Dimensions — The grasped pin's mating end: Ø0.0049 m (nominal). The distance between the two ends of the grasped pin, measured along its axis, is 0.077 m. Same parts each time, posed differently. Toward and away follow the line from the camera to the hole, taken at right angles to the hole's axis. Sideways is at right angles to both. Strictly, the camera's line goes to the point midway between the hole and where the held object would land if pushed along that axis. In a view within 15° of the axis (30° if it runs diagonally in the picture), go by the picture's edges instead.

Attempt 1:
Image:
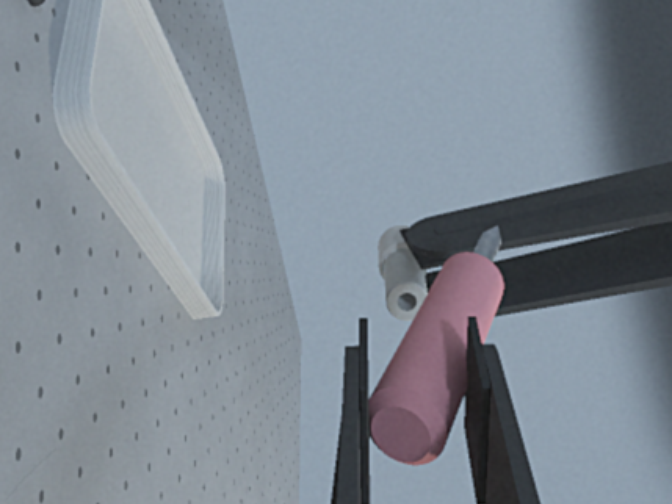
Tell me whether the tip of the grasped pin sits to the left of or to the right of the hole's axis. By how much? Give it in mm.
Right, 26.5 mm

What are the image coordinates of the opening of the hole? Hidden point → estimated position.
[407, 302]

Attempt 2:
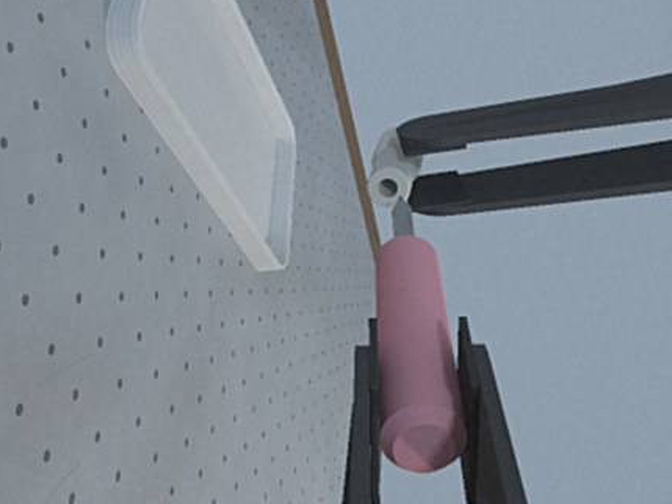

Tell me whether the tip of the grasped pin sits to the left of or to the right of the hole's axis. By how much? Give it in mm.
Right, 3.6 mm

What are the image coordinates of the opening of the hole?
[388, 188]

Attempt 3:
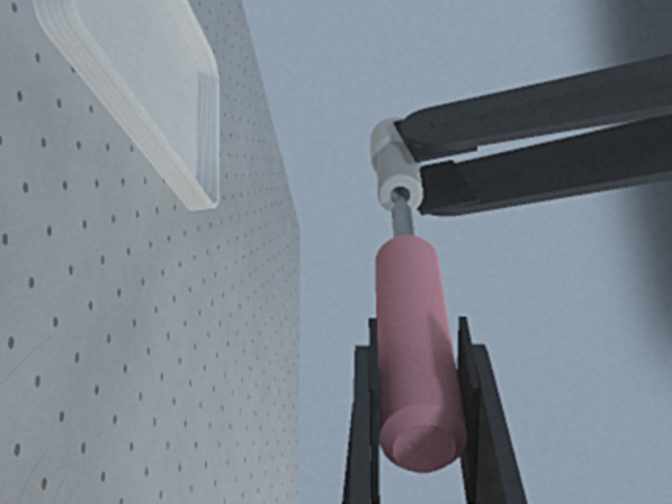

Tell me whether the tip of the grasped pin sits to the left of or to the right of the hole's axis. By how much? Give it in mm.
0.0 mm

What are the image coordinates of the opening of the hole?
[400, 195]

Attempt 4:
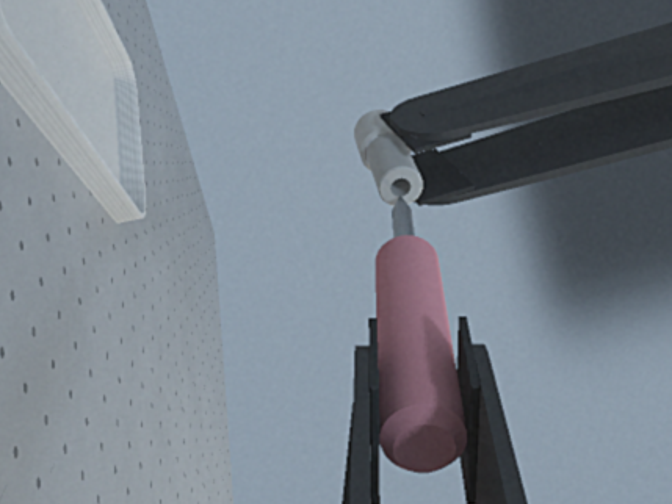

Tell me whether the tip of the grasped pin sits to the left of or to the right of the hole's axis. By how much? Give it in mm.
Left, 1.0 mm

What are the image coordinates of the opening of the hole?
[400, 187]

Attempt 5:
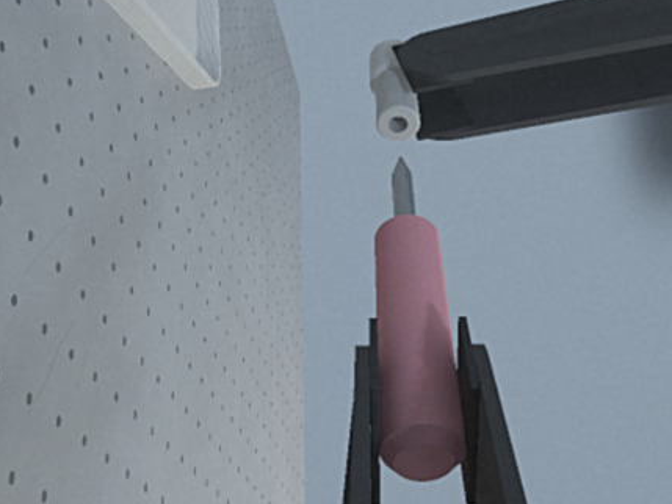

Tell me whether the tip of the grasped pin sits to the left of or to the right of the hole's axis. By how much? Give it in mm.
0.0 mm

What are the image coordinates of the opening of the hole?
[398, 124]

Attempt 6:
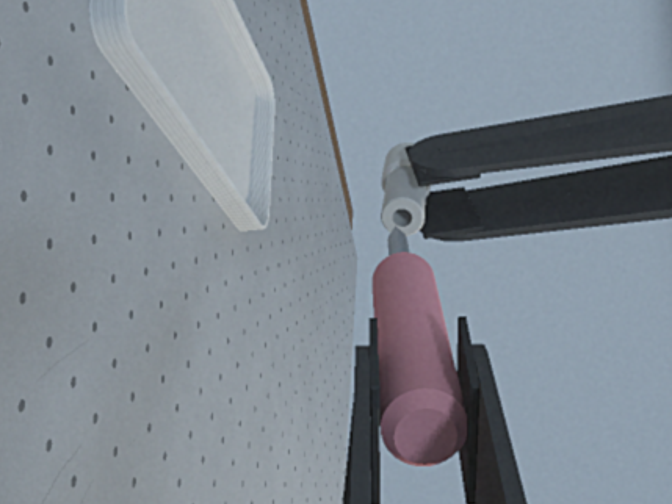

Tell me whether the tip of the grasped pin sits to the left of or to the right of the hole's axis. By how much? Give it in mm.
Left, 1.4 mm

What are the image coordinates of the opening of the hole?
[402, 217]

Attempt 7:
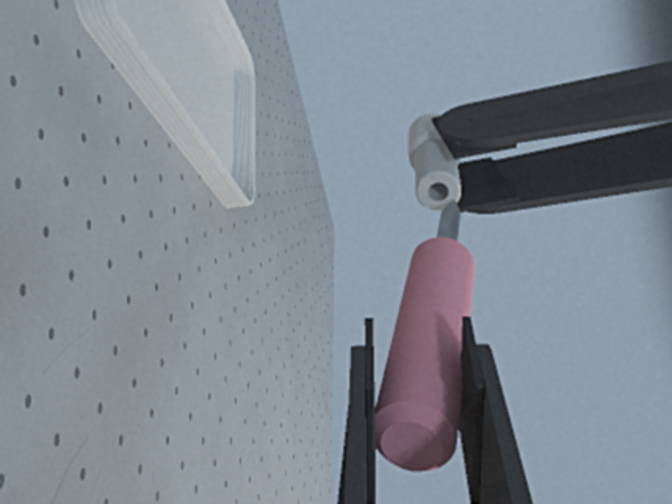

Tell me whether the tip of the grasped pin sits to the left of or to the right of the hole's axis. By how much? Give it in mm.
Right, 3.5 mm

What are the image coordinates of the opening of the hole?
[438, 191]

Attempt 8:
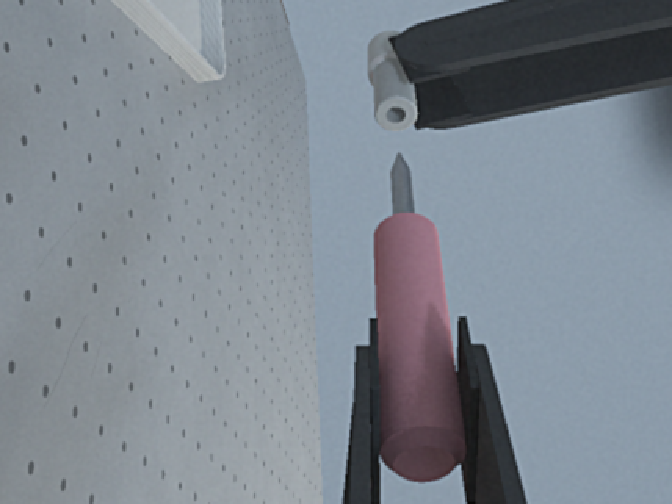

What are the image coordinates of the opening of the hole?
[395, 115]
